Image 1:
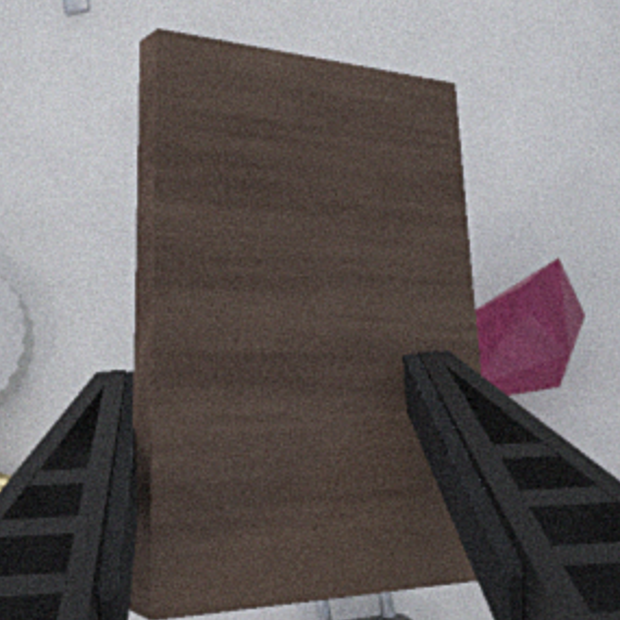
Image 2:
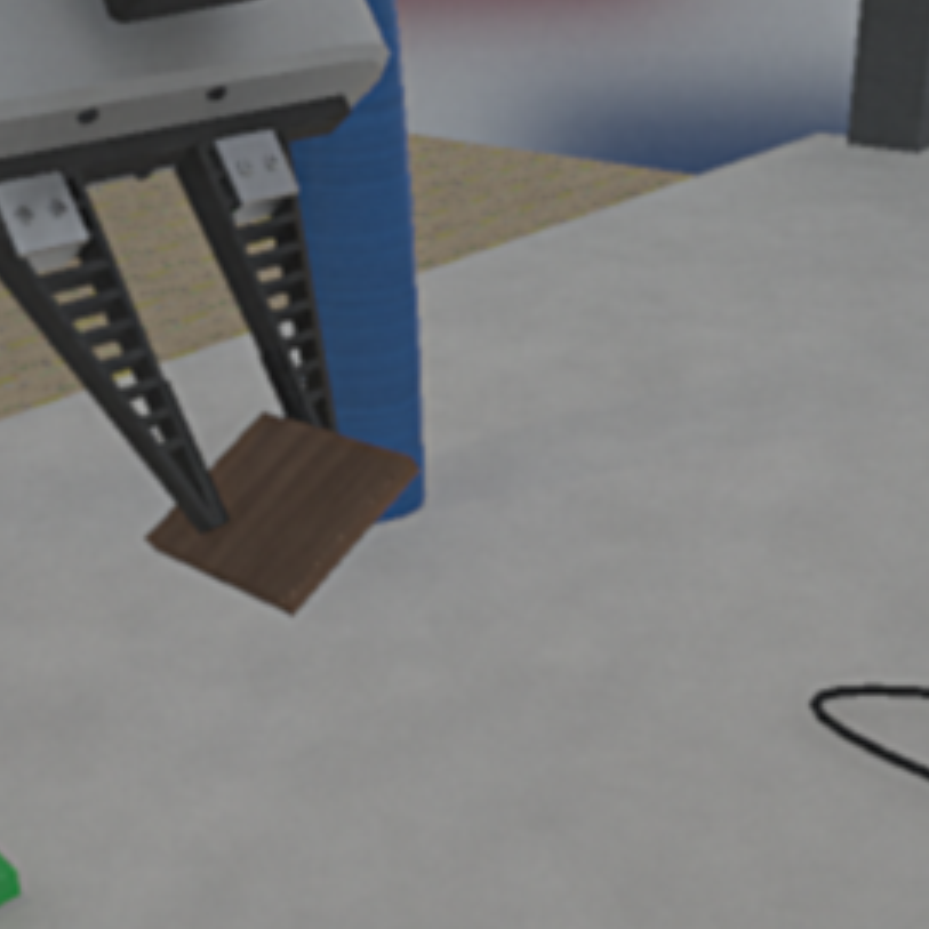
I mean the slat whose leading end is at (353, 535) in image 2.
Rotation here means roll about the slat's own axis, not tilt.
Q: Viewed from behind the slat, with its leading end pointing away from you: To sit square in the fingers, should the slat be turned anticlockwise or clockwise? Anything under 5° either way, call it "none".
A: Anticlockwise

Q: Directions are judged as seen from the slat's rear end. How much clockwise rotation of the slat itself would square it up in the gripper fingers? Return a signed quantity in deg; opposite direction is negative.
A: -29.8
